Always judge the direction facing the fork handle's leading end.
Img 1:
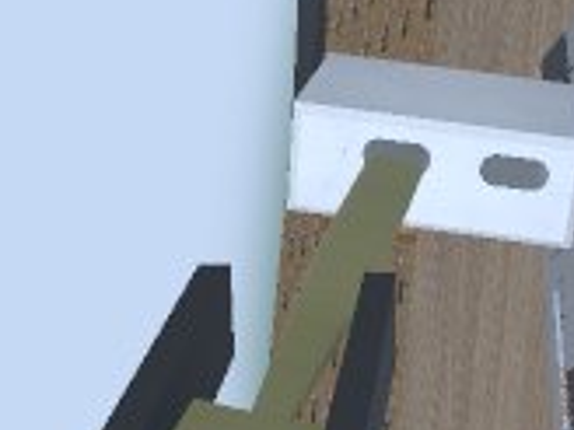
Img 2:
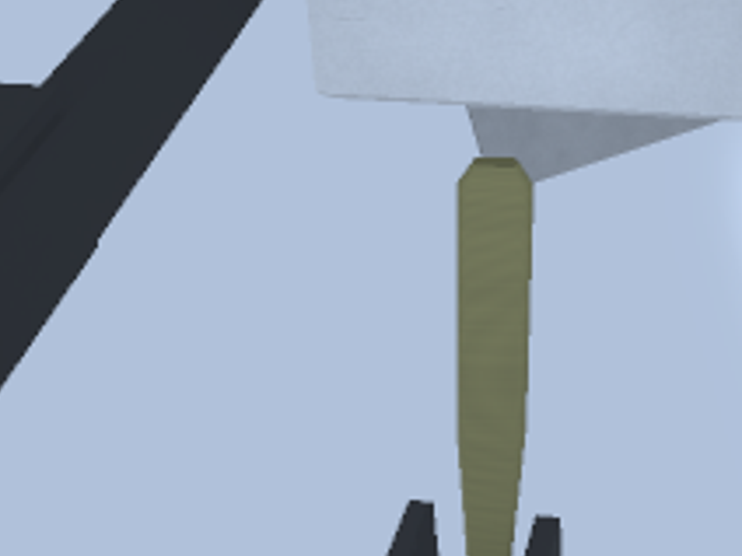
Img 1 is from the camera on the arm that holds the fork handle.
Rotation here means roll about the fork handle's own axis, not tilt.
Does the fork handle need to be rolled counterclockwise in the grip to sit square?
No
